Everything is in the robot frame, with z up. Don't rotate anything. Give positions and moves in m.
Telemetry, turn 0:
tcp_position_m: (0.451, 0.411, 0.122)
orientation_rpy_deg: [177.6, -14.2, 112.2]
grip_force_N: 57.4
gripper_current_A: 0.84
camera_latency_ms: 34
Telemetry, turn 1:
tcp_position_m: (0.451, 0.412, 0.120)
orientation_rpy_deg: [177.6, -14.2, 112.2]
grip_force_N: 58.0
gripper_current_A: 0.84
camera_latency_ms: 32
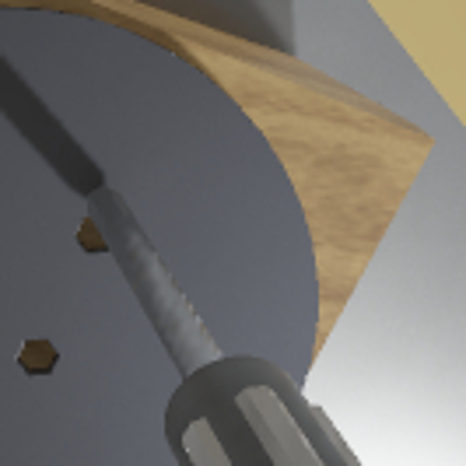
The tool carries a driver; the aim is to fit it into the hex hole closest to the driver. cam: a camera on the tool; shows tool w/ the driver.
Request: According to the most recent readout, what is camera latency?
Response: 32 ms
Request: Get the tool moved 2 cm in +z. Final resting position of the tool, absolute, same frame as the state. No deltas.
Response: (0.451, 0.412, 0.140)
